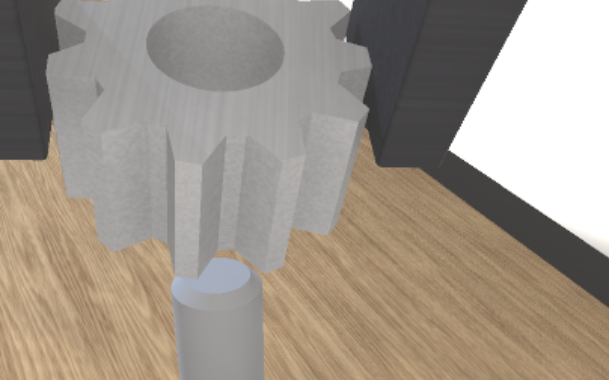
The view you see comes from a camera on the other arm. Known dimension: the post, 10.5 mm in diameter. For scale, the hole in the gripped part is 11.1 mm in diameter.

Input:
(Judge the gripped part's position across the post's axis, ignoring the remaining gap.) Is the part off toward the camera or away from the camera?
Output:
toward the camera
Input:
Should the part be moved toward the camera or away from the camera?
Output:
away from the camera
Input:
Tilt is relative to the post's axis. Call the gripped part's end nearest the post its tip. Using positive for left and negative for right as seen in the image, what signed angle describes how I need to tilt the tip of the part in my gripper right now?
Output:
-5°
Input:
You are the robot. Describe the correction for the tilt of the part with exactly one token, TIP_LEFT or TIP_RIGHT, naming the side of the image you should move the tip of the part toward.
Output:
TIP_RIGHT
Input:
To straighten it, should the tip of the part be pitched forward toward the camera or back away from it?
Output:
The tip should be pitched forward toward the camera.
